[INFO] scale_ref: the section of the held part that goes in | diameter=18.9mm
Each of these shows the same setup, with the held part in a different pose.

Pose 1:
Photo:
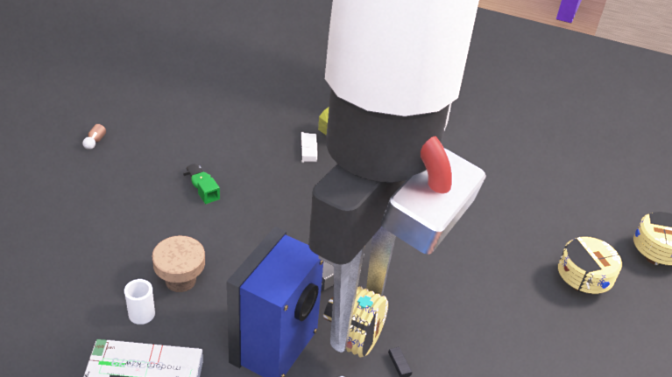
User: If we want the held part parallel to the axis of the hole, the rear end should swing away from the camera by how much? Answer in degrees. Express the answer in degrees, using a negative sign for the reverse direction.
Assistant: 1
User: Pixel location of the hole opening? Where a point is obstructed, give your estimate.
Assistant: (309, 303)
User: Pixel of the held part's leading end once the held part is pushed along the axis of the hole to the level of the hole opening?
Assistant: (315, 301)
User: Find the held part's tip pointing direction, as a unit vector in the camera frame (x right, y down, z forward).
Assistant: [-0.86, -0.32, 0.39]

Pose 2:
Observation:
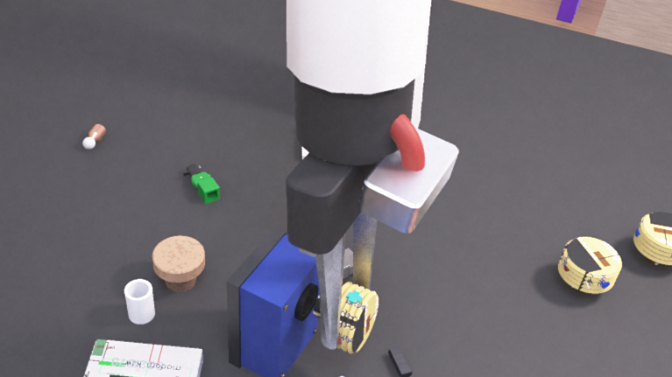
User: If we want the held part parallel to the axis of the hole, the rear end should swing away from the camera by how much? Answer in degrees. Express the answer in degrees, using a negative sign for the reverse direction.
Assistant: 3
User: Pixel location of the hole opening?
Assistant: (309, 303)
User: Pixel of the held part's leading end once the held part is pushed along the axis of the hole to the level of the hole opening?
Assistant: (311, 300)
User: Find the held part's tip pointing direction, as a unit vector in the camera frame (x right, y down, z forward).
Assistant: [-0.86, -0.30, 0.41]

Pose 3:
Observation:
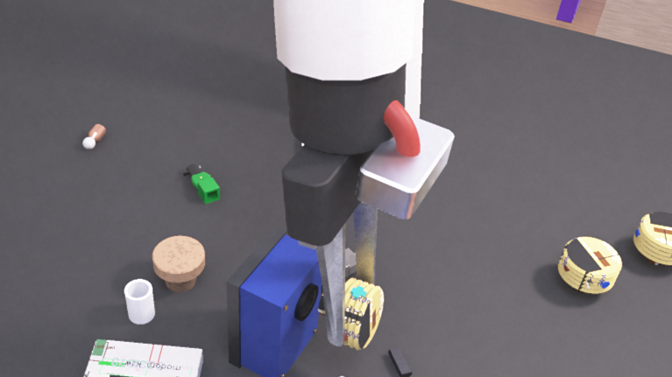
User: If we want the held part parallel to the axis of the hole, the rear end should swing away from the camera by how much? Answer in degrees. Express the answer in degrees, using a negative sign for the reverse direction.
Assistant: 4
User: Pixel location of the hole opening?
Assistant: (309, 303)
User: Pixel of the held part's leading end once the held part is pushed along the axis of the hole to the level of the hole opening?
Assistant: (311, 296)
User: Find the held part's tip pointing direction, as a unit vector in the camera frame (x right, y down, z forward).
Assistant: [-0.87, -0.25, 0.42]
